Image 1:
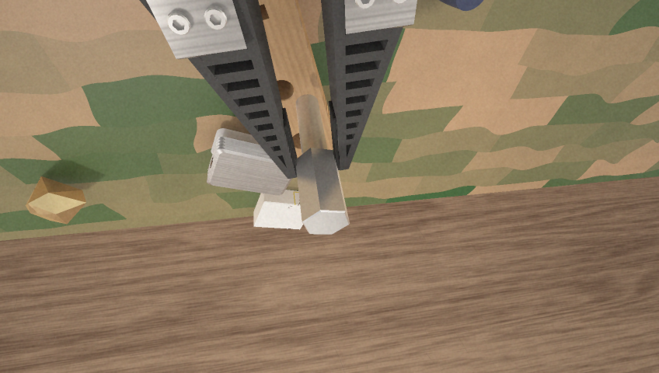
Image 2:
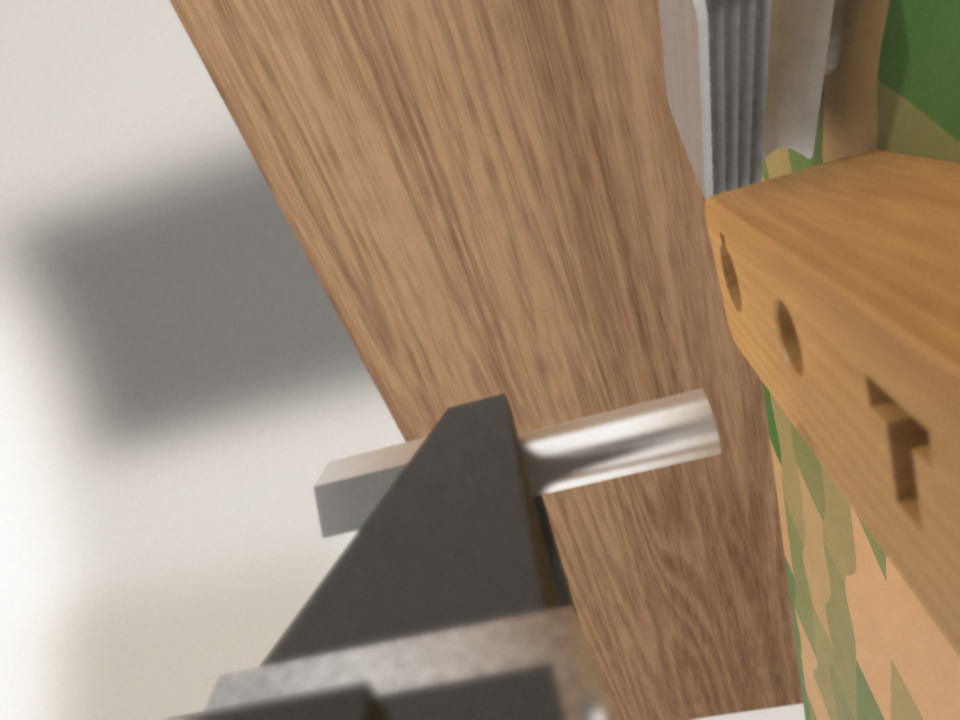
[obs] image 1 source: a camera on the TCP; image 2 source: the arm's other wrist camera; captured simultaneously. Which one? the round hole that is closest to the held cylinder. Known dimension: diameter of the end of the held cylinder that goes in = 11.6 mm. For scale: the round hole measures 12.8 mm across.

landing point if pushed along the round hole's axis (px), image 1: (304, 86)
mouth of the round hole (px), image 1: (282, 90)
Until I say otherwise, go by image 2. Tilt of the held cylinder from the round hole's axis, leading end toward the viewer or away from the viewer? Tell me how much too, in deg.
1° away
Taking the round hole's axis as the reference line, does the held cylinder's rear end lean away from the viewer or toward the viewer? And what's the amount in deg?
1° toward
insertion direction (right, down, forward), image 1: [-0.15, -0.79, 0.59]
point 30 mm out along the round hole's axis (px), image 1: (285, 129)
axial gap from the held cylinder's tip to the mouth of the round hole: 14 mm
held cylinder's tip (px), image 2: (710, 420)
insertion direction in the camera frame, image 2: [0.95, -0.25, -0.20]
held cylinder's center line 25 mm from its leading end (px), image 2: (570, 454)
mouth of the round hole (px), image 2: (787, 338)
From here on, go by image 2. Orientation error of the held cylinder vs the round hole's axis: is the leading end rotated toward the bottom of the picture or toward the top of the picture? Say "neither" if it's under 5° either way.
neither
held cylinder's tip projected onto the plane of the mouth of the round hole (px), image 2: (797, 401)
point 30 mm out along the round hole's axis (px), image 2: (605, 383)
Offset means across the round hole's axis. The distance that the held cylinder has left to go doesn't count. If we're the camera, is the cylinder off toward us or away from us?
away from us
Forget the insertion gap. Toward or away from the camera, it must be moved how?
Toward the camera
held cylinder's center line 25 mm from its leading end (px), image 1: (312, 137)
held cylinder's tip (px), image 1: (307, 103)
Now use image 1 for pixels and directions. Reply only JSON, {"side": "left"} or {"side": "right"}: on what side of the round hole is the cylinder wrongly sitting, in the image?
{"side": "right"}
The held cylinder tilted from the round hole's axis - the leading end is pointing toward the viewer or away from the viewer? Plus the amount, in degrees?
1° away
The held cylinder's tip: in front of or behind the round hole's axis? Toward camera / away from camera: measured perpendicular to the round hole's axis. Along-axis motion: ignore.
in front
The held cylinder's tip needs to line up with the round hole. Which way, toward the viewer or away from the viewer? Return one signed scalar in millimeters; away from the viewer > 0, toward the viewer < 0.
1
